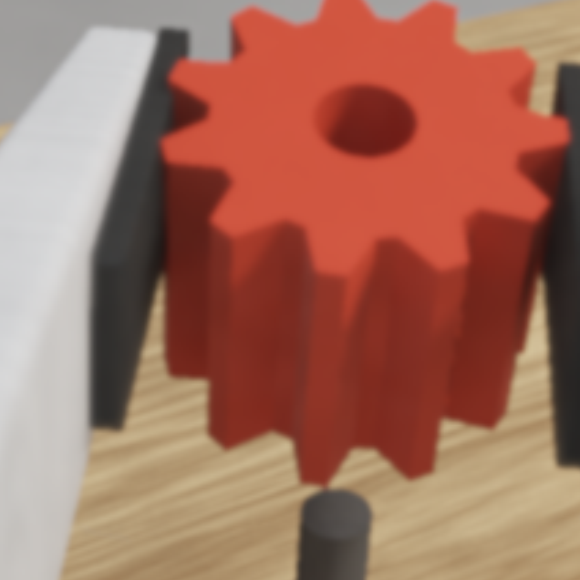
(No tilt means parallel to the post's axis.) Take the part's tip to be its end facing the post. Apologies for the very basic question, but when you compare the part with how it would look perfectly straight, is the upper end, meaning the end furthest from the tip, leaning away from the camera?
No
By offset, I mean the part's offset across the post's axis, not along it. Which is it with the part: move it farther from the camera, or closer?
Move it closer to the camera, 0.6 mm.
